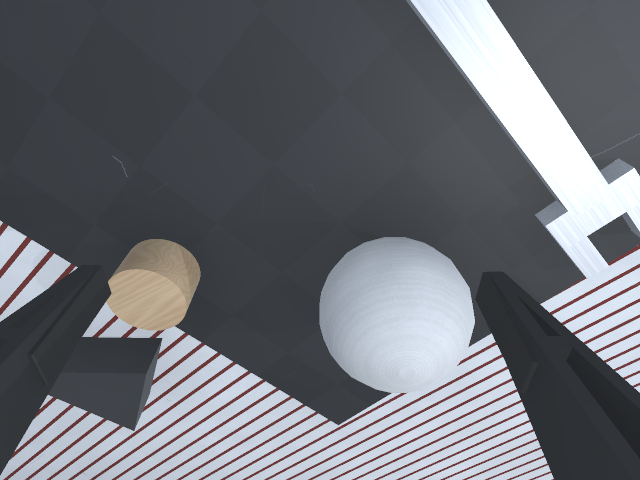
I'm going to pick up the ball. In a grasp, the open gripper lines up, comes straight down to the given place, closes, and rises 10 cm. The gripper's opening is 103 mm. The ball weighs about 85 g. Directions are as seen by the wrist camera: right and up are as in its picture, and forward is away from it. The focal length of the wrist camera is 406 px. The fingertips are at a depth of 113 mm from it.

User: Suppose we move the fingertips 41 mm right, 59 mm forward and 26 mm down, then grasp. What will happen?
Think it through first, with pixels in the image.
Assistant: Open fingertips: (277, 327) and (520, 331)
Their height above the table: 39 mm
Way in: clear.
The fingers overlap it by 26 mm from their tips.
Width at the pads: 62 mm
Once gripped, the pads press on it about 10° from head-on.
Weight: about 85 g
Center of mass: (394, 312), 4 mm horizontally from the middle of where it's gripped
The pads can hold that.
Answer: It's held firmly, and lifts cleanly.
